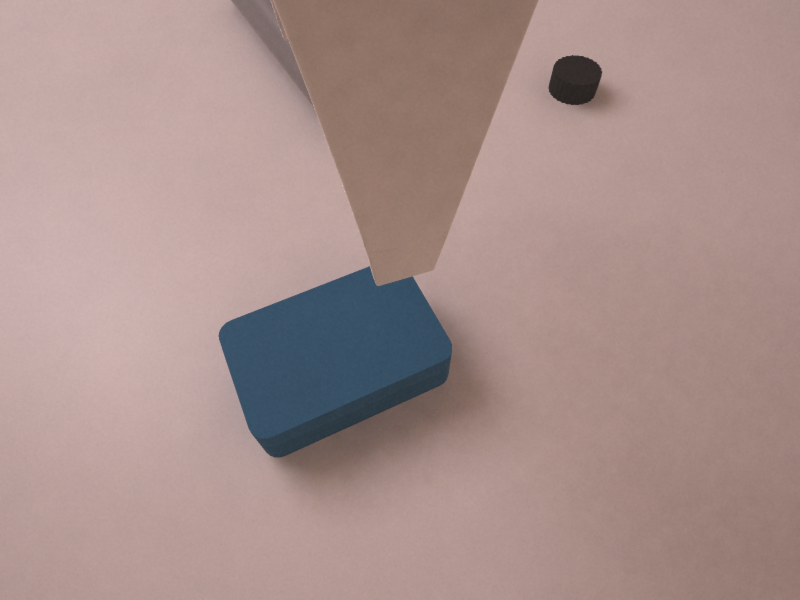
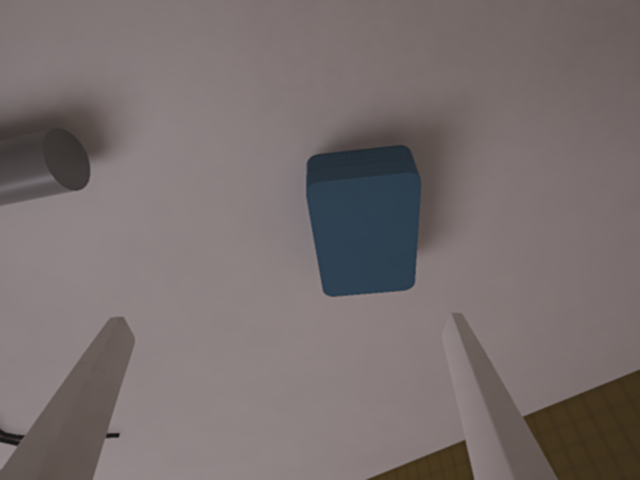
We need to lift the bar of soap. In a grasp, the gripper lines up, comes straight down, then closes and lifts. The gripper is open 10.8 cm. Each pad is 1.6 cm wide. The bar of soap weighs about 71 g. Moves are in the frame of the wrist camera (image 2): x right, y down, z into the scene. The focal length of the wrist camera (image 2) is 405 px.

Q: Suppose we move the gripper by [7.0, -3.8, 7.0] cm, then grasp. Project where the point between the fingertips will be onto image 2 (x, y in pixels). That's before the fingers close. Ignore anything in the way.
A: [435, 222]

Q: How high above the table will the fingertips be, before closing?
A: 0.9 cm

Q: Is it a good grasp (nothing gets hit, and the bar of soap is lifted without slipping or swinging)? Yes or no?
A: No
